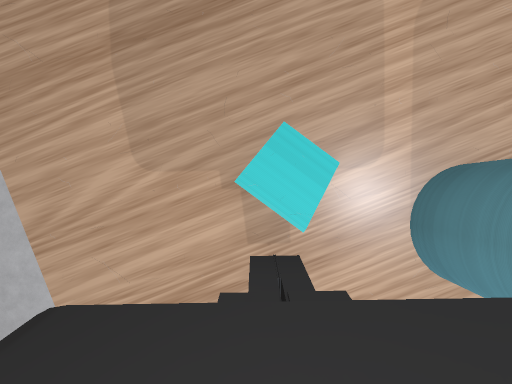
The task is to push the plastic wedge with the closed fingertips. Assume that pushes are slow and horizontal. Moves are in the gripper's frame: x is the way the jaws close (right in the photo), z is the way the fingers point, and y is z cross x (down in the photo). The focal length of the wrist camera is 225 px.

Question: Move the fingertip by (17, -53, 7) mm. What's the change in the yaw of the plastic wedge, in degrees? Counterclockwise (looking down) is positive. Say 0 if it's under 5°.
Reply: 45

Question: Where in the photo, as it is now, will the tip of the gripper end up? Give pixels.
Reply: (303, 177)
